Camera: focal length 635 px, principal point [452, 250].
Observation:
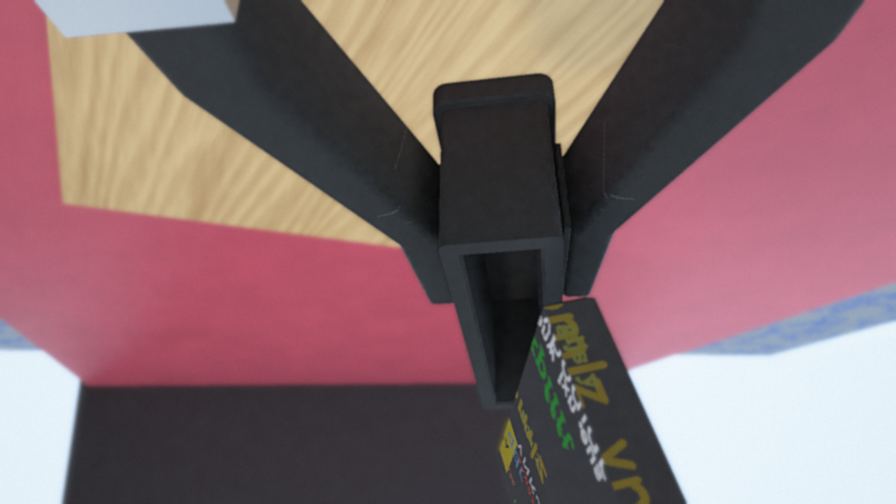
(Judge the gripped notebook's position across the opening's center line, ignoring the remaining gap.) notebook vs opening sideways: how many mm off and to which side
2.9 mm, right
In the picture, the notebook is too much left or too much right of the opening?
Too much right
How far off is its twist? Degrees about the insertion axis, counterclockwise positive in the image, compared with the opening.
-11
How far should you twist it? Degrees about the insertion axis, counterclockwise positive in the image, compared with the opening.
+11
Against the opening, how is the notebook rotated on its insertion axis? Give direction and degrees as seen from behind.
Clockwise 11°
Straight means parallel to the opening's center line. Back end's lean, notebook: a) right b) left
a
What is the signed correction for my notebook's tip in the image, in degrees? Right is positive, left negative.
14°
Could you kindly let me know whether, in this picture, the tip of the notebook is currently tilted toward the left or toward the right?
The tip is tilted toward the left.
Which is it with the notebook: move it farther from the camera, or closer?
Move it farther from the camera, 8.8 mm.
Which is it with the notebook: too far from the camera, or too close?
Too close to the camera, 8.8 mm.
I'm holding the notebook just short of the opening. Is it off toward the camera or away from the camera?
It's off toward the camera.
